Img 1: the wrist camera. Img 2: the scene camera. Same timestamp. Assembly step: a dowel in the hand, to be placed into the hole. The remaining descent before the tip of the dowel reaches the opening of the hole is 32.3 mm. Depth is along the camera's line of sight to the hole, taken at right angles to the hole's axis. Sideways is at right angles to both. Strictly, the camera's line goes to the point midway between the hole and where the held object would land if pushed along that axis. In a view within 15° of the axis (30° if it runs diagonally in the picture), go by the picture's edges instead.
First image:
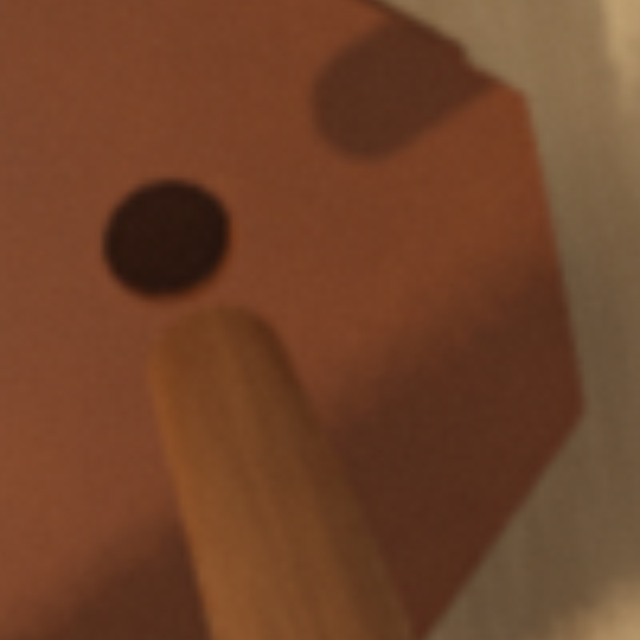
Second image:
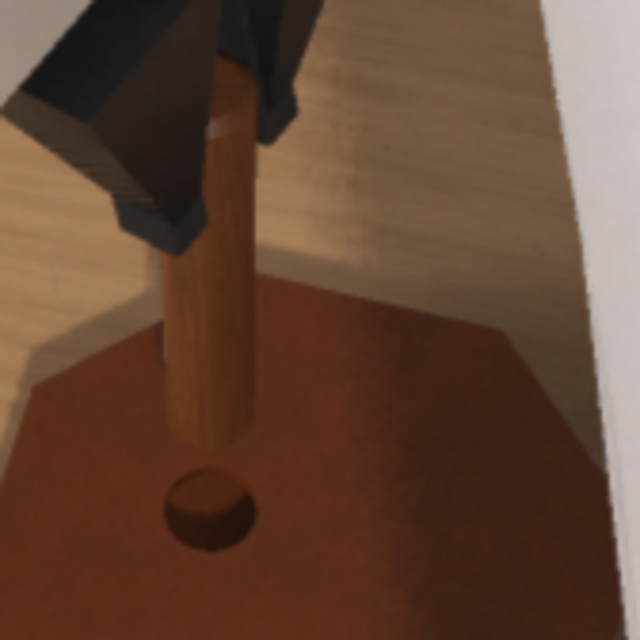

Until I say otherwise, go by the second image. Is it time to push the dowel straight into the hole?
Yes. It's lined up and straight, so push it straight in.
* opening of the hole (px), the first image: (169, 242)
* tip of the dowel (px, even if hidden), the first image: (215, 363)
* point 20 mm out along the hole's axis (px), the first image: (195, 311)
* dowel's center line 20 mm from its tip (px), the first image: (251, 463)
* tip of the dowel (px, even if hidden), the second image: (210, 416)
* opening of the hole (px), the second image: (210, 509)
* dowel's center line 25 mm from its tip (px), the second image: (209, 337)
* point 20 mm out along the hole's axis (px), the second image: (209, 453)
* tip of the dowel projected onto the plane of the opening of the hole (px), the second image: (211, 508)
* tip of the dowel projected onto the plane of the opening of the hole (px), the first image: (170, 243)
